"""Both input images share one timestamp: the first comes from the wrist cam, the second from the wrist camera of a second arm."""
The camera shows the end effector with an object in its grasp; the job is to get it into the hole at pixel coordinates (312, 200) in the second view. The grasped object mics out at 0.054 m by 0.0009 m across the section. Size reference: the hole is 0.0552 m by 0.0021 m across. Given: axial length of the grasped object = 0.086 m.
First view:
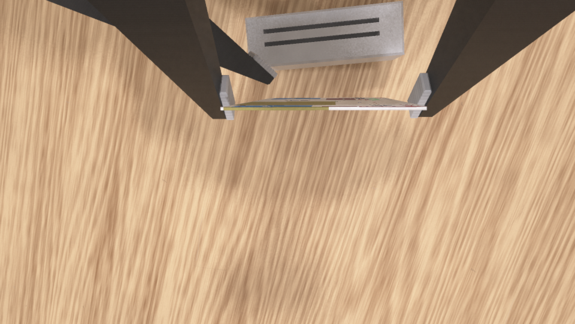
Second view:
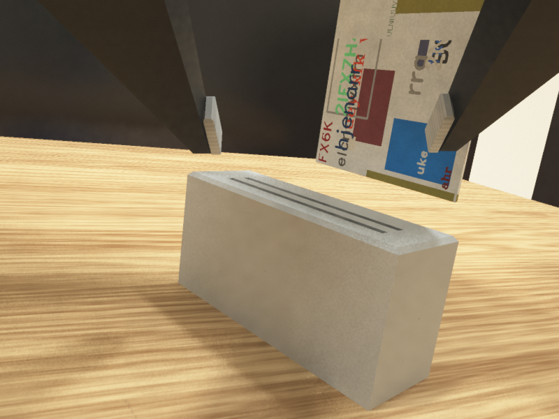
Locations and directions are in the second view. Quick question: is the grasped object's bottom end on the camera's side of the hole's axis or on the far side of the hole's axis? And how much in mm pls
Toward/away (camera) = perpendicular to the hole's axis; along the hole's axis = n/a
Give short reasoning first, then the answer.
Bottom at [376, 179], hole at [312, 200]
Gap along the axis ≈ 4.5 mm
Pushed straight in, it lands at [374, 194]
Its miss has a component of 15.4 px away from the camera
Scale that way ≈ 0.68 px/mm
Offset = 15.4 / 0.68 = 22.6 mm
Answer: far side, 22.6 mm
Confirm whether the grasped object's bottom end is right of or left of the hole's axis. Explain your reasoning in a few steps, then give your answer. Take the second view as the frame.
Bottom at [376, 179], hole at [312, 200]
Gap along the axis ≈ 4.5 mm
Pushed straight in, it lands at [374, 194]
Its miss has a component of 59.8 px right
Scale that way ≈ 3.57 px/mm
Offset = 59.8 / 3.57 = 16.8 mm
Answer: right
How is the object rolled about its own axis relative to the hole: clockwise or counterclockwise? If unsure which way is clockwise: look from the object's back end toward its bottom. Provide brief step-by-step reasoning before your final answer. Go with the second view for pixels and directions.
Across its bottom, its midline runs from [319, 163] to [451, 201]
Matched to the hole, that would run from [315, 162] to [455, 201]
So it's rolled about 4° clockwise
Answer: clockwise
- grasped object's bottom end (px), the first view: [326, 98]
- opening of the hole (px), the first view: [320, 38]
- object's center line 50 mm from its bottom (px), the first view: [323, 102]
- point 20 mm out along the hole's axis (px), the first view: [319, 32]
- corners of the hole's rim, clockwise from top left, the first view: [265, 42], [378, 30], [379, 35], [265, 46]
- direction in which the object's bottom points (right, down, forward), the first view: [0.12, -0.19, 0.97]
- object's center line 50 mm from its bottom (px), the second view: [409, 3]
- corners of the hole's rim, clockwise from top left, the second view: [244, 178], [249, 177], [402, 229], [397, 230]
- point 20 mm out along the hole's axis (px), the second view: [323, 123]
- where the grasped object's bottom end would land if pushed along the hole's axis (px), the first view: [326, 98]
